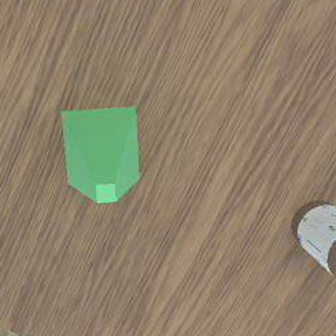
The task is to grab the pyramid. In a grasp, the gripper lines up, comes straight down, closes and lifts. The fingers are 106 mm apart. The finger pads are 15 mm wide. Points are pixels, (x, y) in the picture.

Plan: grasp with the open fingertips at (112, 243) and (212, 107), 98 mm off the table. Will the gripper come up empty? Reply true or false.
true
